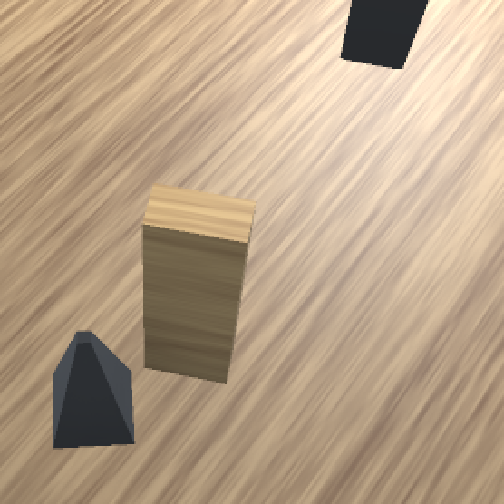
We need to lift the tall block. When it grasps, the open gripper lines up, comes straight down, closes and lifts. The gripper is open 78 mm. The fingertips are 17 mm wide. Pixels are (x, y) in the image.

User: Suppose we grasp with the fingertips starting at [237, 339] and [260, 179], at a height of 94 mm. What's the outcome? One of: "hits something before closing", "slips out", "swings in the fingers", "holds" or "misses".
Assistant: holds
